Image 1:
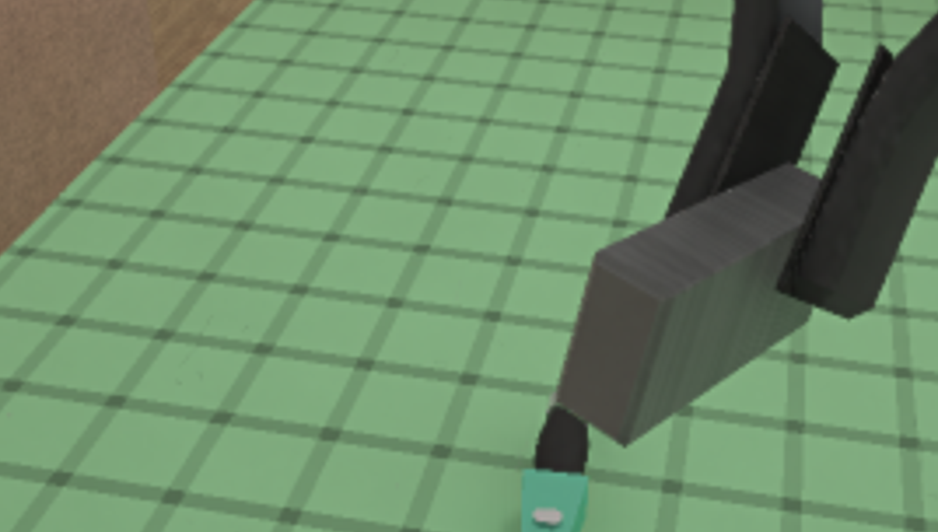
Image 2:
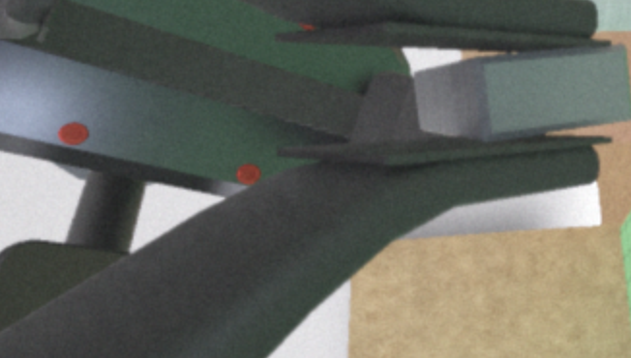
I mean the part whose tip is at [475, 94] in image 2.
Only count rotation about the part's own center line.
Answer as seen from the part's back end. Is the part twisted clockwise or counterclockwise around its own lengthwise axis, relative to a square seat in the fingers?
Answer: counterclockwise
